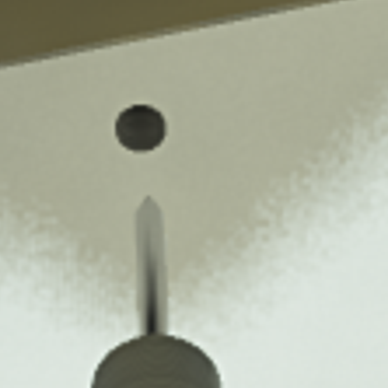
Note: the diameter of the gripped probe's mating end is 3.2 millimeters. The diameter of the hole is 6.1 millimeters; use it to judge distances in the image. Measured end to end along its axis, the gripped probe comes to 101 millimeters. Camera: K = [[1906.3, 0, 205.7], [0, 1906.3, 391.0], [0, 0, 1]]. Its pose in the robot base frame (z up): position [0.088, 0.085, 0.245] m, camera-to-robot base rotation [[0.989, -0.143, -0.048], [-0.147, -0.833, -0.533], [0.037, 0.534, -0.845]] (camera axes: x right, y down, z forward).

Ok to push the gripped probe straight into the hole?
Yes. It's lined up and straight, so guide it straight in.
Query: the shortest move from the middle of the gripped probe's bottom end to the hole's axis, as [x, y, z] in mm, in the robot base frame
[-0.6, 0.6, 0.0]
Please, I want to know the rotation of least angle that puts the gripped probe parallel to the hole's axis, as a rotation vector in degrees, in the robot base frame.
[0, 0, 0]
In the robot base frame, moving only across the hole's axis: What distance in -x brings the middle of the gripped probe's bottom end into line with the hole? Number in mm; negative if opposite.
+0.6
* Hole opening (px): (140, 128)
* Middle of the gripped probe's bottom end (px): (148, 196)
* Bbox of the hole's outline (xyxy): [114, 104, 166, 152]
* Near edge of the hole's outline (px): (140, 104)
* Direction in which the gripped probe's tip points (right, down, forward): [-0.04, -0.53, 0.85]
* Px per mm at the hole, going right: 8.5
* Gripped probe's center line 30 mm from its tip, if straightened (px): (152, 336)
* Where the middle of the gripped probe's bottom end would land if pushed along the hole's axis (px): (146, 132)
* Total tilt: 0 deg
